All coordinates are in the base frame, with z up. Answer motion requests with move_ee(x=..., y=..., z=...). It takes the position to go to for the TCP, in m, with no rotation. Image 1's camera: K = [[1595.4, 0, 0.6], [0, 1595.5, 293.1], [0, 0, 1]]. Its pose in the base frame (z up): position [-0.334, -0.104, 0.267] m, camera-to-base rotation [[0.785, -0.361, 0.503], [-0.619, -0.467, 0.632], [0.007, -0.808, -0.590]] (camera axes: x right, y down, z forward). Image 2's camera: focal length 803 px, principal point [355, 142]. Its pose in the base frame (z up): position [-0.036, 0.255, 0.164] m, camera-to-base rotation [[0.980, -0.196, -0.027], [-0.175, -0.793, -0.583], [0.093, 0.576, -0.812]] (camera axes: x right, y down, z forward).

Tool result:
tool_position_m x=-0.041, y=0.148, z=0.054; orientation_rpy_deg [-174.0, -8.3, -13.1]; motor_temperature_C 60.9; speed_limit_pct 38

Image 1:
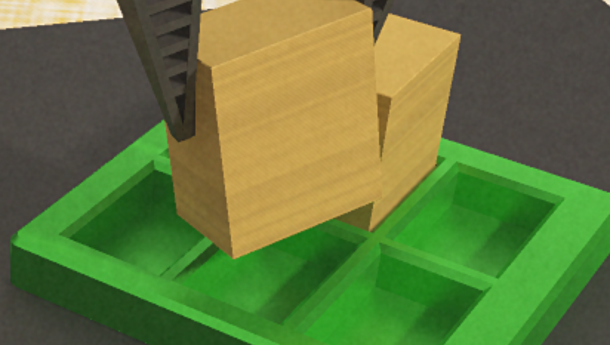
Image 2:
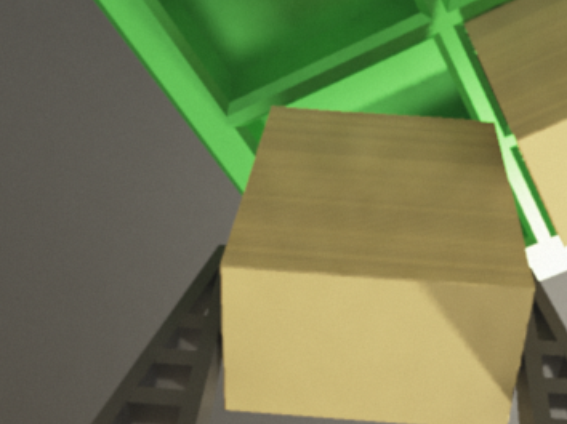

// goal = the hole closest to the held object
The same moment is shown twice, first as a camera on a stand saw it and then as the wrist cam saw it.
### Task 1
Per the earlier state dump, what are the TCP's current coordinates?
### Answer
x=-0.041, y=0.148, z=0.054
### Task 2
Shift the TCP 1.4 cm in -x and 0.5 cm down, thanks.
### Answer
move_ee(x=-0.055, y=0.148, z=0.049)
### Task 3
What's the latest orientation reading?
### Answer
[-174.0, -8.3, -13.1]
